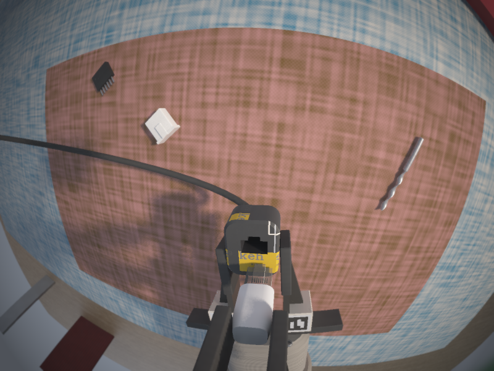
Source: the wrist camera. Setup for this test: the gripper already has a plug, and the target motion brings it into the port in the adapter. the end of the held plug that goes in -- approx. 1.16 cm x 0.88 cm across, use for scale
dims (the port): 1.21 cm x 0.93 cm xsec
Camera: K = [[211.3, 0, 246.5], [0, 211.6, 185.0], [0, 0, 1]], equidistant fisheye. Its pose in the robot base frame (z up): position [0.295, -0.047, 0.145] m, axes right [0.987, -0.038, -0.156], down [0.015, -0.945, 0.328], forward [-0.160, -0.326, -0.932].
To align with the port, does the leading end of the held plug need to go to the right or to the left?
Left
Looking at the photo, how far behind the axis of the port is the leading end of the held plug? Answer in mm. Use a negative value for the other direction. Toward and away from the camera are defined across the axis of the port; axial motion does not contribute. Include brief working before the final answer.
Tip at (260, 272), port at (254, 247)
Gap along the axis ≈ 1.1 mm
Pushed straight in, it lands at (260, 270)
Its miss has a component of 22.1 px away from the viewer
Scale that way ≈ 1.64 px/mm
Offset = 22.1 / 1.64 = 13.5 mm
Answer: 13.5
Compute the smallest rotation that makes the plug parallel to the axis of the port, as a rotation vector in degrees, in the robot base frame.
[1, -1, 0]
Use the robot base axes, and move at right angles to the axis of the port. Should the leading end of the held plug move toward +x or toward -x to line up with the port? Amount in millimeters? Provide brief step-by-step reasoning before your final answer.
Move to the right ≈ -4.9 mm, along [0.99, -0.15, 0.00]
Move away from the viewer ≈ -13.5 mm, along [-0.15, -0.99, 0.01]
x: -4.9 × 0.99 + -13.5 × -0.15 = -2.8 mm
Answer: -x, 2.8 mm
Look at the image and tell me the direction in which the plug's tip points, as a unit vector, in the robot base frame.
[-0.01, -0.03, -1.00]
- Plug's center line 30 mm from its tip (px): (252, 322)
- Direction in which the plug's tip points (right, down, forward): [0.14, -0.30, 0.94]
